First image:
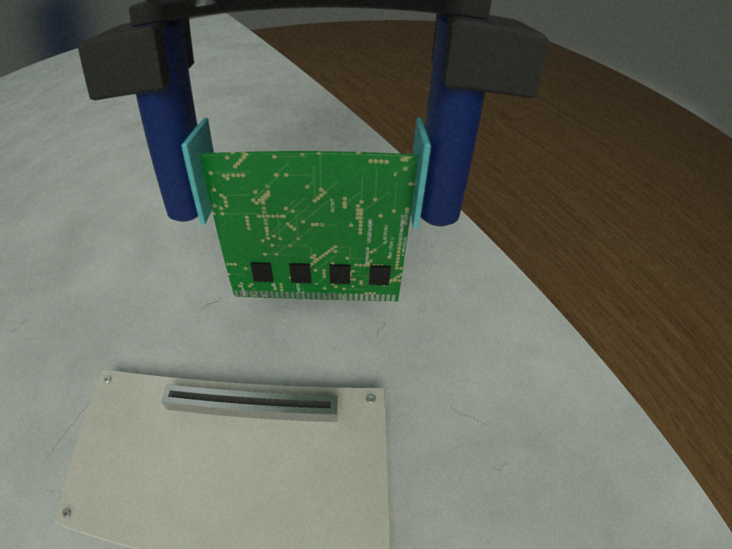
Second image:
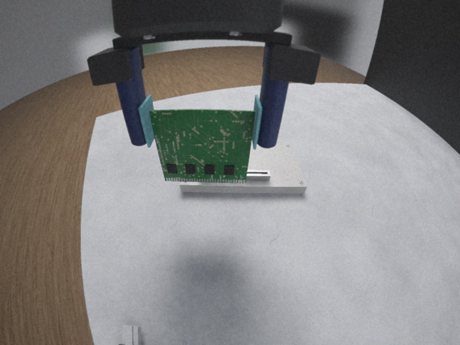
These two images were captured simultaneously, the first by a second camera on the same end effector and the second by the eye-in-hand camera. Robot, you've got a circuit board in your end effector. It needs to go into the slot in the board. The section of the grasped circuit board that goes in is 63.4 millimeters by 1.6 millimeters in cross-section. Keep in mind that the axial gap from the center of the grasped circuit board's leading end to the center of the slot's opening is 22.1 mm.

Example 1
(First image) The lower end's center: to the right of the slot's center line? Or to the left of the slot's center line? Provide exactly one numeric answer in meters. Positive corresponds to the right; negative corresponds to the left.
0.0343
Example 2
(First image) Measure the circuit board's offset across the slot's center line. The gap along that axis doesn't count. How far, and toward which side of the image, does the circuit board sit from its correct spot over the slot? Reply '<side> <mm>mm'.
right 34.3mm
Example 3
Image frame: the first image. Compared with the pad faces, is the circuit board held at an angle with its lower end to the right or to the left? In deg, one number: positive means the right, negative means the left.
0.0
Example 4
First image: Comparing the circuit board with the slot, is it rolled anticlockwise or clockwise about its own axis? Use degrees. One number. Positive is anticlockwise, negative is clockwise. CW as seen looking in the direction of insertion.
-0.4
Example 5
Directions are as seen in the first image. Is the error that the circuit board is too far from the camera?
Yes
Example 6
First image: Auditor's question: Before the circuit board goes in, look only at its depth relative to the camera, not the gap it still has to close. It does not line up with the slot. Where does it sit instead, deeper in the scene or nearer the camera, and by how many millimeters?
Deeper in the scene, 24.5 mm
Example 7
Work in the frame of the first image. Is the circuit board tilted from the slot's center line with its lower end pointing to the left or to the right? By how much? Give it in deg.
0.0 deg
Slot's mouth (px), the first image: (245, 400)
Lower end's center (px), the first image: (314, 298)
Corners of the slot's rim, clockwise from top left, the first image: (169, 390), (330, 401), (330, 408), (167, 396)
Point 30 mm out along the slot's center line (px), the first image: (227, 356)
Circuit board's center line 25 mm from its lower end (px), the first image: (311, 248)
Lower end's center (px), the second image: (204, 181)
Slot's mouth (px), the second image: (234, 172)
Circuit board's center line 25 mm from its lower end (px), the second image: (203, 157)
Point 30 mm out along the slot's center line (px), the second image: (236, 147)
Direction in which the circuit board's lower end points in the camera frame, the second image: [-0.04, 0.71, 0.70]
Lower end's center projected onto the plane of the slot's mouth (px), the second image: (206, 199)
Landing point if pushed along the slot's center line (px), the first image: (317, 333)
